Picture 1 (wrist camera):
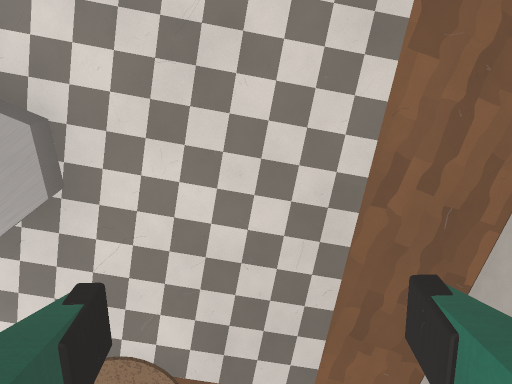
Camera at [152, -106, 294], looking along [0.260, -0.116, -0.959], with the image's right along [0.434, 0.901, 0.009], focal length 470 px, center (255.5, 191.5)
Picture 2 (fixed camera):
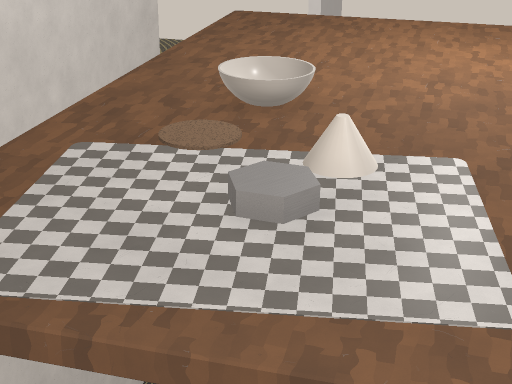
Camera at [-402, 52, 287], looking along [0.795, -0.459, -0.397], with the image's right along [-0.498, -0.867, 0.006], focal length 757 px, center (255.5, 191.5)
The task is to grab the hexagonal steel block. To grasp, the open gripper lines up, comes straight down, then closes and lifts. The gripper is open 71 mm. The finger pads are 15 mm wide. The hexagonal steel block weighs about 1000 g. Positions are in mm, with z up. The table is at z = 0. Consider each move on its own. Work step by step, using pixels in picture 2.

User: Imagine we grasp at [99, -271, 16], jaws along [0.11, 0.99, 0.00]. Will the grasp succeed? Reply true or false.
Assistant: Open fingertips: [251, 212] and [325, 199]
Their height above the table: 16 mm
Way in: clear.
The fingers overlap it by 9 mm from their tips.
They meet a corner or a slope.
That's too steep for friction to hold.
Answer: false

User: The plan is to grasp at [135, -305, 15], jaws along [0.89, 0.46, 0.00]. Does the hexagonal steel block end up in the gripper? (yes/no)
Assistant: Open fingertips: [266, 177] and [333, 194]
Their height above the table: 15 mm
Way in: a finger hits the hexagonal steel block at [265, 163].
Answer: no
